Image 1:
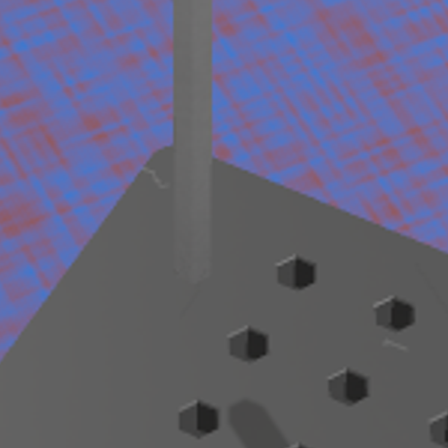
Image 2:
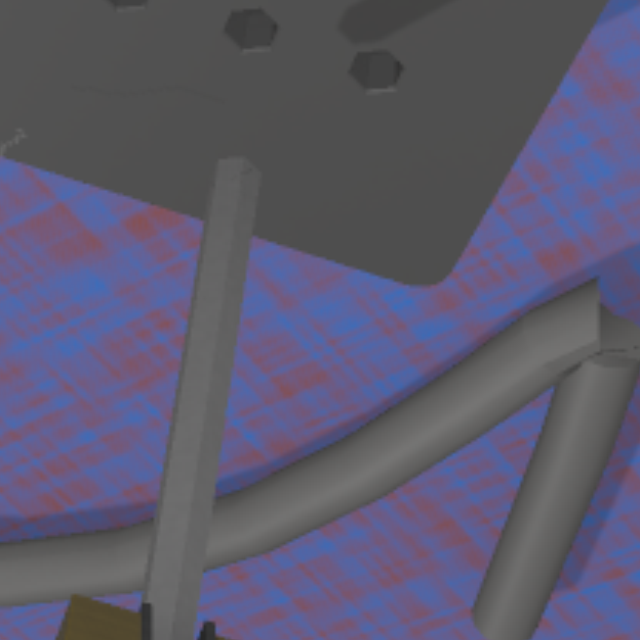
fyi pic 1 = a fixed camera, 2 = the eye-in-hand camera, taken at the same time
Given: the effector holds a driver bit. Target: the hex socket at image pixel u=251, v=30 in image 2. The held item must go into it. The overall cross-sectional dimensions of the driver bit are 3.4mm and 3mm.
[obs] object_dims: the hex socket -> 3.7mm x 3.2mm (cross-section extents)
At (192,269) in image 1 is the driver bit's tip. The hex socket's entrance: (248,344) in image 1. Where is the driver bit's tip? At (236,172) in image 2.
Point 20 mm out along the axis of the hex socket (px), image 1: (252,193)
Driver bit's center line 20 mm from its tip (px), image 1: (192,108)
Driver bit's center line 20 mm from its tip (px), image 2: (203,386)
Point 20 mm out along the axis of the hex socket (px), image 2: (220,227)
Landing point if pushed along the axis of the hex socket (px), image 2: (249,87)
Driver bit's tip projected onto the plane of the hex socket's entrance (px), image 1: (192,335)
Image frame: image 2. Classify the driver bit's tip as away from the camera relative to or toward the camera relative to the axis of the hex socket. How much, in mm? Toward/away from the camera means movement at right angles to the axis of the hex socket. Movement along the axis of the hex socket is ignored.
Away, 5 mm
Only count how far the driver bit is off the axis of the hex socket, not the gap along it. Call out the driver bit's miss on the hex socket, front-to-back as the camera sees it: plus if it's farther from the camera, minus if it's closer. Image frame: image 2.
+5 mm
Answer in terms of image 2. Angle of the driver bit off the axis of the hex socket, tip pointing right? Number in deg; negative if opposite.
0
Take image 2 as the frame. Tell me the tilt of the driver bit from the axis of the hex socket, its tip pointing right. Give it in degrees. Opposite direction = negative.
0
